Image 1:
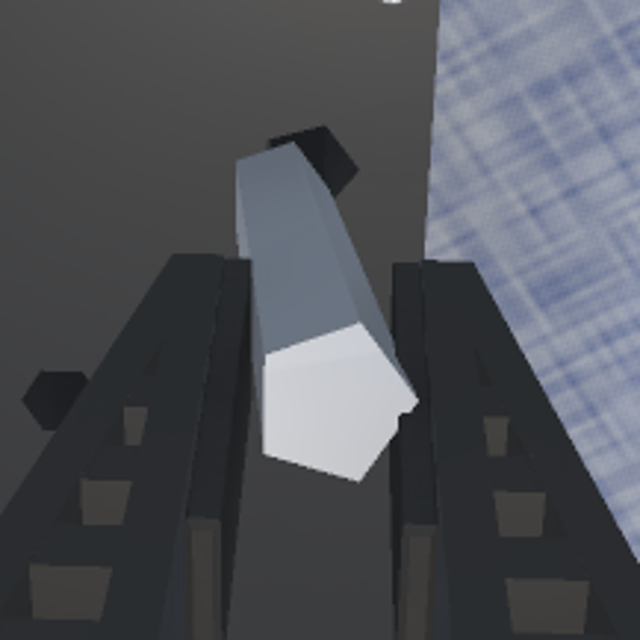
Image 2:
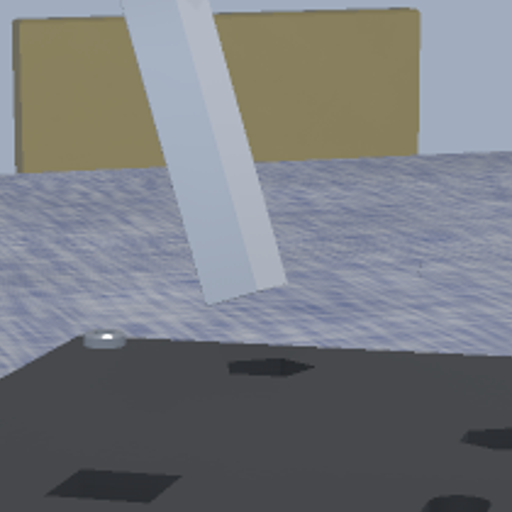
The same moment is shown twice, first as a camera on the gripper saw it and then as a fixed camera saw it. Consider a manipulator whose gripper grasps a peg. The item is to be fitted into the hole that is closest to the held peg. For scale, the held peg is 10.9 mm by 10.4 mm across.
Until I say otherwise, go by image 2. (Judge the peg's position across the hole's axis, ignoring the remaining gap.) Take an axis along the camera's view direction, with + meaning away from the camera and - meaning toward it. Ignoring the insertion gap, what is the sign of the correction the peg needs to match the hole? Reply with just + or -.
+

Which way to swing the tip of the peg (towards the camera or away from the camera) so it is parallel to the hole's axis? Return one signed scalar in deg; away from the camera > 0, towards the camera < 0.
+11

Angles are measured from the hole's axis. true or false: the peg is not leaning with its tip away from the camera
true

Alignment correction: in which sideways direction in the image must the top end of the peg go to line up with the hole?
Right

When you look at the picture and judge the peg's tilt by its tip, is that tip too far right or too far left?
The tip is too far right.

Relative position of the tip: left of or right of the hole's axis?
left

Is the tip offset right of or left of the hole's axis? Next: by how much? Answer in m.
0.0031 m left
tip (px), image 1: (277, 190)
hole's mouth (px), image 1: (308, 168)
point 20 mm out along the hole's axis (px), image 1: (301, 263)
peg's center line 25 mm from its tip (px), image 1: (293, 249)
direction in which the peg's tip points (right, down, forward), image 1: [-0.09, -0.07, 0.99]
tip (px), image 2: (242, 296)
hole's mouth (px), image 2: (267, 367)
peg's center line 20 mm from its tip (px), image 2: (198, 138)
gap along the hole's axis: 0.0094 m
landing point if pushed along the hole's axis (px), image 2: (242, 371)
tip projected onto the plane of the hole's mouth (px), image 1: (281, 149)
